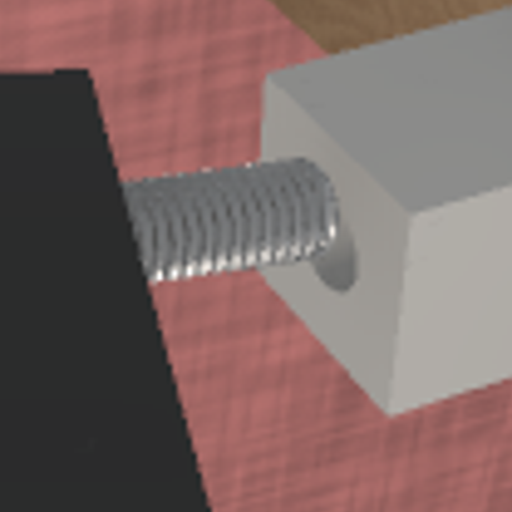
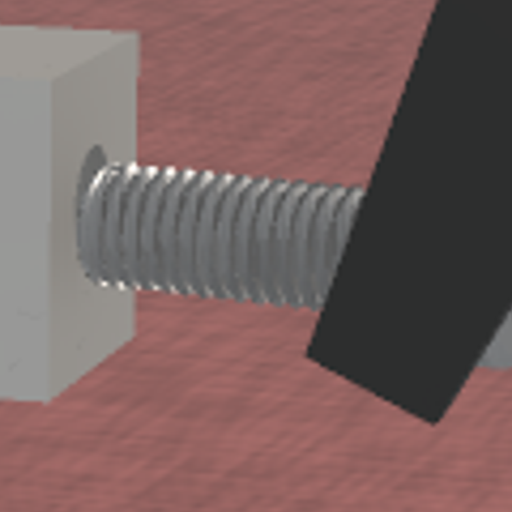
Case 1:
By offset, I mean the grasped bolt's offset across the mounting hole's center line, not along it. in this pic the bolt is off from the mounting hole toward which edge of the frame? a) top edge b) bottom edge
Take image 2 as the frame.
b
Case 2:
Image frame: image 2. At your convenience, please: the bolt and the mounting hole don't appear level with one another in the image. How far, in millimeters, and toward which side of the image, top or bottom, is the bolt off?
Toward the bottom, 0.7 mm
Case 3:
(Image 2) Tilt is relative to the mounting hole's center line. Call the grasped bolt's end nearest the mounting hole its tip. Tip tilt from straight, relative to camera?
10° away from the camera.
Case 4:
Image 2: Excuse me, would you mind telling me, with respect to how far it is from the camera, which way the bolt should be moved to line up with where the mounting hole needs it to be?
Farther from the camera
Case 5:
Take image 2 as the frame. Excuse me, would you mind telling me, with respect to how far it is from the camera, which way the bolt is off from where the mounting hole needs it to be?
Too near the camera
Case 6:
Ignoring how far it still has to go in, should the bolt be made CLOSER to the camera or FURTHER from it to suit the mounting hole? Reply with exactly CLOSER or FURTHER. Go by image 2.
FURTHER
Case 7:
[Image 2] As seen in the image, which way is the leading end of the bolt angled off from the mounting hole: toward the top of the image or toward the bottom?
top
